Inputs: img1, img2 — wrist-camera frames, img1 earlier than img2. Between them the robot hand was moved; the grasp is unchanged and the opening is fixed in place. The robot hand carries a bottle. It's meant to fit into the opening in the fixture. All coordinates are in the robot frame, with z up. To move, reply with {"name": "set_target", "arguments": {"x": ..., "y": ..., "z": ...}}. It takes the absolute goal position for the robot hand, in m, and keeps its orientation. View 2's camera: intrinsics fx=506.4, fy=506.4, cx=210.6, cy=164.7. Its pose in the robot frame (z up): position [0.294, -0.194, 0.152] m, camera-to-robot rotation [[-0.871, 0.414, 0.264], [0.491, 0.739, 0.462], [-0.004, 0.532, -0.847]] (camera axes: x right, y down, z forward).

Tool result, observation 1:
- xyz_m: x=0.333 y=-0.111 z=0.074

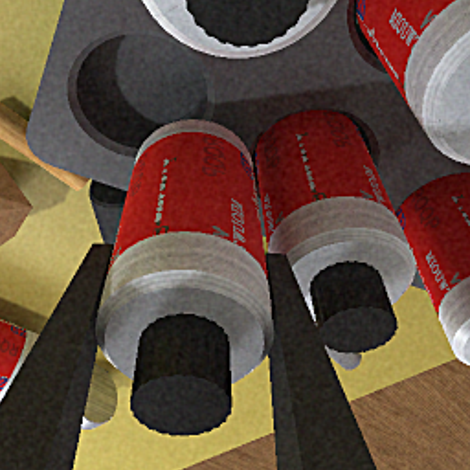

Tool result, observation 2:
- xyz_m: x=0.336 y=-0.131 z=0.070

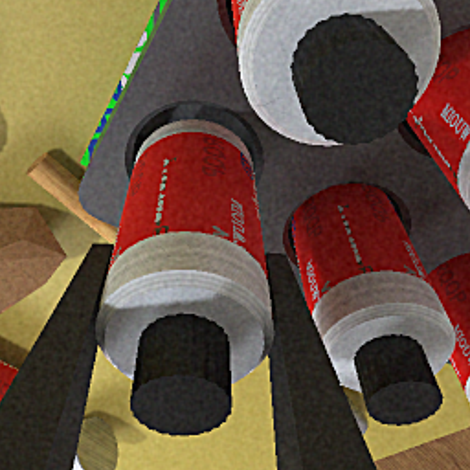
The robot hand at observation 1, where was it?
x=0.333 y=-0.111 z=0.074

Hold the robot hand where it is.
{"name": "set_target", "arguments": {"x": 0.336, "y": -0.131, "z": 0.070}}
